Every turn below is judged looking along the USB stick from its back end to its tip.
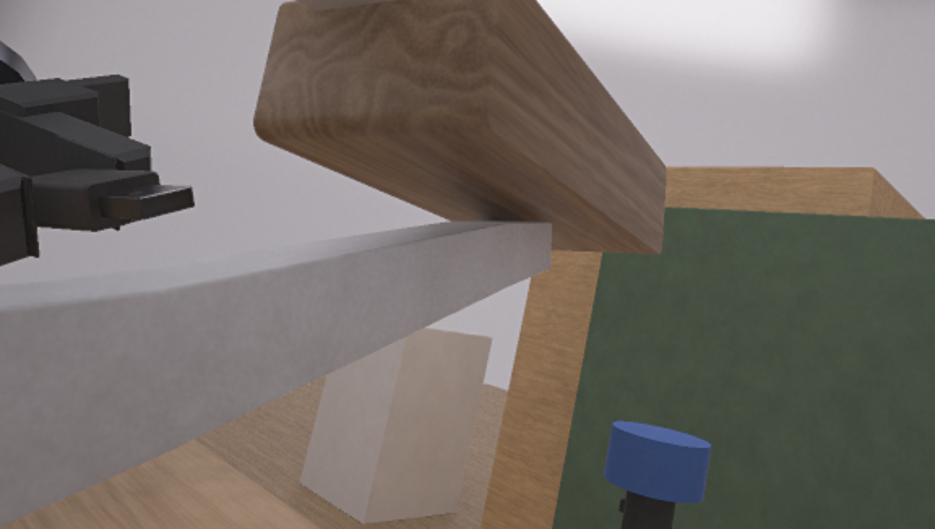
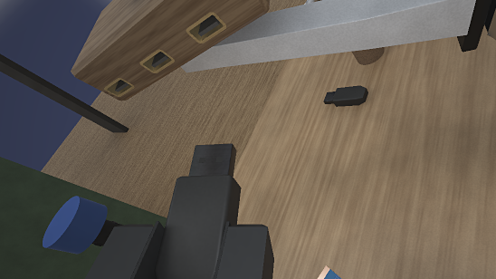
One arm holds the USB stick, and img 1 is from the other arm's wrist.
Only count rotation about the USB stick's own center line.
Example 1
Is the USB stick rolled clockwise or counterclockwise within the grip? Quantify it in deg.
counterclockwise, 4 degrees
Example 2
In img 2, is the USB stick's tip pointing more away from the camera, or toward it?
away
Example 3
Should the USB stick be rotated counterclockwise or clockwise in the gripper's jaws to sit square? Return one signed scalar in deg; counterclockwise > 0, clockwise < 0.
-4
